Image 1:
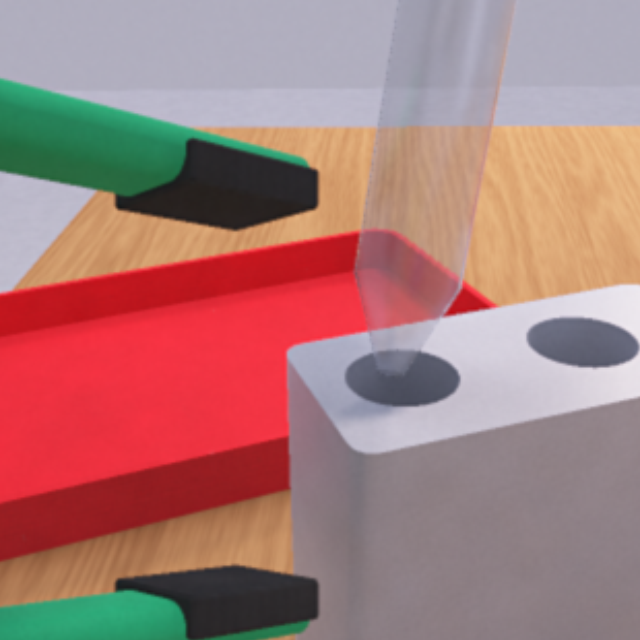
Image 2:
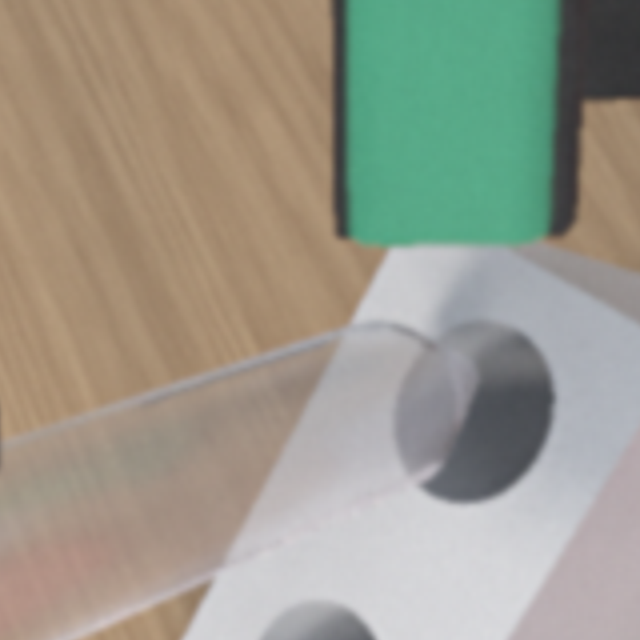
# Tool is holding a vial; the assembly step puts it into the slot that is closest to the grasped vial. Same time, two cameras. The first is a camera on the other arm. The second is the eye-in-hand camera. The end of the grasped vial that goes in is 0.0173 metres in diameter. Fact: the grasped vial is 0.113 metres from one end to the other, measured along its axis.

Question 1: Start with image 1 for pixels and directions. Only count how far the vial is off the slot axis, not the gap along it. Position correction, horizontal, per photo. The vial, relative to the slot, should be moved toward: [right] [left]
Right
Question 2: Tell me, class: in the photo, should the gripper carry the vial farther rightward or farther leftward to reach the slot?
It should carry it farther rightward.
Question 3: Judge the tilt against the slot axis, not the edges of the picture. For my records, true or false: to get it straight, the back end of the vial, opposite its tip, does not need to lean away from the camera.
True
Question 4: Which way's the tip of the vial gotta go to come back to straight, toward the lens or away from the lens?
Away
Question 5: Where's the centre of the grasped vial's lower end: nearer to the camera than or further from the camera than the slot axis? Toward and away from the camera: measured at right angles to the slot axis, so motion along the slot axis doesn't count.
nearer
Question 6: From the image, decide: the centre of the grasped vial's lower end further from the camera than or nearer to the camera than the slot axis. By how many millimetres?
3.1 mm nearer
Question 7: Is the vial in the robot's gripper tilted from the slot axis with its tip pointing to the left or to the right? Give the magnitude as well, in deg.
7 degrees left
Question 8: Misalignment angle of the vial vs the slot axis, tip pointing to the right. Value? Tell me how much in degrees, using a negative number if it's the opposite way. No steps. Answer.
-7
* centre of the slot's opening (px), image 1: [402, 376]
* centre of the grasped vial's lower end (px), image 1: [390, 373]
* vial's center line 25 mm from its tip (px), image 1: [417, 220]
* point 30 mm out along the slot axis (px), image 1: [410, 205]
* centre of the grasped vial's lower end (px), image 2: [459, 376]
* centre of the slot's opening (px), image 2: [471, 413]
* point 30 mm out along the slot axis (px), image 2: [294, 378]
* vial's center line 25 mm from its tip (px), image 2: [327, 427]
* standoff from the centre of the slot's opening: 2.4 mm
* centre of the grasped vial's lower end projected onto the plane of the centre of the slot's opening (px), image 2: [472, 378]
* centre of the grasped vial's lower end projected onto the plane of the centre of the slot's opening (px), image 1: [390, 385]
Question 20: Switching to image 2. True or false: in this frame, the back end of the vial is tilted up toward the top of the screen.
False
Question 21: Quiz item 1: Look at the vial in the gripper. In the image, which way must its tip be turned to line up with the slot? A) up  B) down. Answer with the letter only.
B
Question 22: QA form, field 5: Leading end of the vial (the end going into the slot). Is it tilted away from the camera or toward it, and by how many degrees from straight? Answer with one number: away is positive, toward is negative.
8°
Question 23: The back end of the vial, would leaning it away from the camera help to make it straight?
Yes
